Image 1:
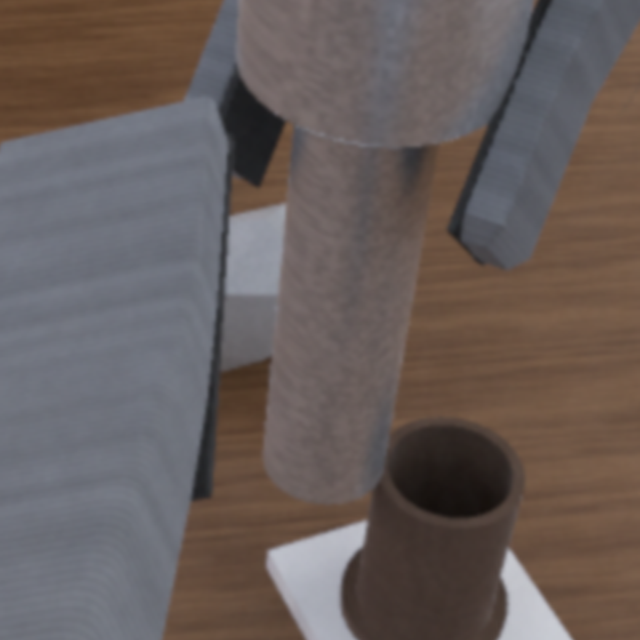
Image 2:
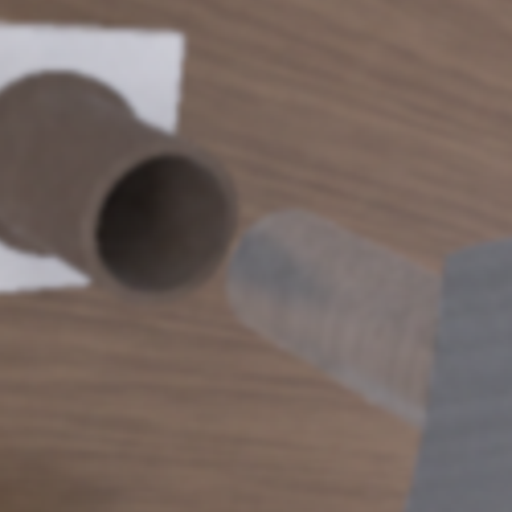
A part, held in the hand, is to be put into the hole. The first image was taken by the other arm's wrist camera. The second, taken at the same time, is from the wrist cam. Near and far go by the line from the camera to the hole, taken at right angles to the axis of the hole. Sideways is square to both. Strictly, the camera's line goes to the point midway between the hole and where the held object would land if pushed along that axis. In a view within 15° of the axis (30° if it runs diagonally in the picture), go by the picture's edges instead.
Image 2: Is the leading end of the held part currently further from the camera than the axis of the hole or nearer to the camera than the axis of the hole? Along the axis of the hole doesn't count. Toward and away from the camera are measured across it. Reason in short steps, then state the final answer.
Image 2: tip at (275, 267), hole at (163, 224)
Image 1: tip at (322, 467), hole at (450, 470)
Let g be the gap along the axis, d the offset away from image 2's camera, and s the offset downward in image 2
s ≈ -1.7 mm
In image 2 it looks 12.6 mm out along the axis: 0.55 g + 0.83 d + 0.01 s = 12.6
In image 1 it looks -2.8 mm out along the axis: 0.68 g - 0.11 d + 0.72 s = -2.8
Solving: g = 0.1 mm, d = 15.1 mm
Answer: Further

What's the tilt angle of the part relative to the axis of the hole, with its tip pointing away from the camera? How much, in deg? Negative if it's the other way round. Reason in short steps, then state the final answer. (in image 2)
Tip at (275, 267)
20 mm back along its center line: (385, 326)
If it were straight, that would be at (386, 326)
The difference has a component of 0.5 px nearer to the camera
At about 7.35 px/mm, that's 0.5 / 7.35 = 0.1 mm
Its tail end leans asin(0.1 / 20) = 0° that way
Answer: 0

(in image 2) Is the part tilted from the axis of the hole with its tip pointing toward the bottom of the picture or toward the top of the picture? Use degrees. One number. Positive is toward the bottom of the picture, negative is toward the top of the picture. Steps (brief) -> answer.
Tip at (275, 267)
20 mm back along its center line: (385, 326)
If it were straight, that would be at (386, 326)
The difference has a component of 0.5 px toward the bottom of the picture
At about 10.11 px/mm, that's 0.5 / 10.11 = 0.0 mm
Its tail end leans asin(0.0 / 20) = 0° that way
Answer: 0

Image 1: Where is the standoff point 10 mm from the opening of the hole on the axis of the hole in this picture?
(463, 411)

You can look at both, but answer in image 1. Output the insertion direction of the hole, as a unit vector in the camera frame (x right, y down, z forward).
[-0.06, 0.70, 0.71]

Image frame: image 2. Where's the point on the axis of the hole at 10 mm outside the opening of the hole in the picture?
(214, 252)

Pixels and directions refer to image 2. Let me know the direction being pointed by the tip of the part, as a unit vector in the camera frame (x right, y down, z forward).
[-0.68, -0.27, 0.68]

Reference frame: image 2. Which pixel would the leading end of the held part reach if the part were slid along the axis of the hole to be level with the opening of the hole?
(274, 266)

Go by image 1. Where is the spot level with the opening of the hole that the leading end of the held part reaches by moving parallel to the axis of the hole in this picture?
(322, 468)
